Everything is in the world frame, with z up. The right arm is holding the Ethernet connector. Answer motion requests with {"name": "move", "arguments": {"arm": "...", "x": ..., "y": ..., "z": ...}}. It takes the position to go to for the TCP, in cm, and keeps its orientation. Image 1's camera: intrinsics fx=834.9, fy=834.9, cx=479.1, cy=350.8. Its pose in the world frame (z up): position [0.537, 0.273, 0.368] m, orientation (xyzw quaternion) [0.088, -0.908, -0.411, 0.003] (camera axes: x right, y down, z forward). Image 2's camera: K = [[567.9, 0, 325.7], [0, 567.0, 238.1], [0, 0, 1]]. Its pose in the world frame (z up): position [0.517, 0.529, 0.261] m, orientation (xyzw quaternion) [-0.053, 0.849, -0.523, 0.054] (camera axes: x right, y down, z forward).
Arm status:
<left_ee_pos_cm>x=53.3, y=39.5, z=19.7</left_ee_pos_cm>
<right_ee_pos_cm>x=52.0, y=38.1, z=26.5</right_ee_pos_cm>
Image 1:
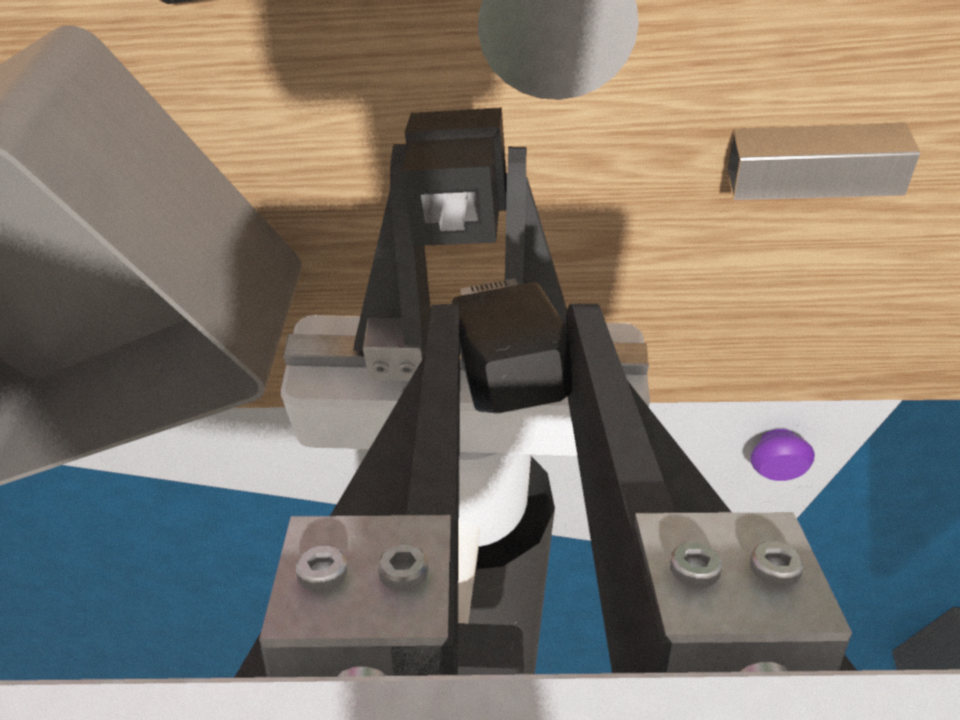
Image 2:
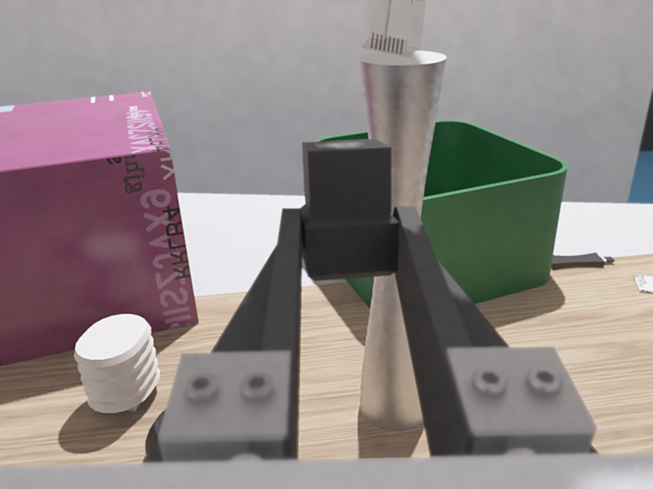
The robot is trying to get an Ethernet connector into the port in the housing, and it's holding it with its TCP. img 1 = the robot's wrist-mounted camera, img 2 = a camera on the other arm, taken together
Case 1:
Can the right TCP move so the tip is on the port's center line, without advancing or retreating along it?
{"name": "move", "arguments": {"arm": "right", "x": 53.2, "y": 37.4, "z": 26.3}}
